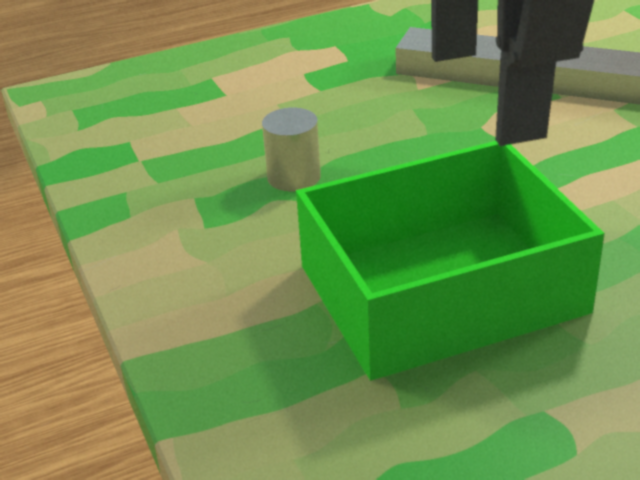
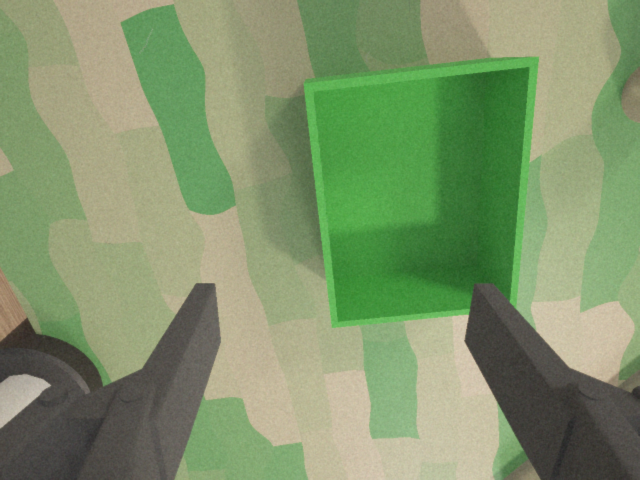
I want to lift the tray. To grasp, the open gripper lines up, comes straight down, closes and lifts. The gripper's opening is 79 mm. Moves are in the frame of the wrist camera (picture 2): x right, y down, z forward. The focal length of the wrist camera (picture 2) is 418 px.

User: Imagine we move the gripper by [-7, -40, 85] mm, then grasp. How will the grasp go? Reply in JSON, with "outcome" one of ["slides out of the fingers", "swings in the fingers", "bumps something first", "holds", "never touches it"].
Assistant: {"outcome": "never touches it"}

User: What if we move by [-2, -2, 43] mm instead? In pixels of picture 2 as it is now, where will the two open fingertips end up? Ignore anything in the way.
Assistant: [237, 291] and [426, 291]

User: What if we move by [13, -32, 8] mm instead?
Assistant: [264, 212] and [500, 213]
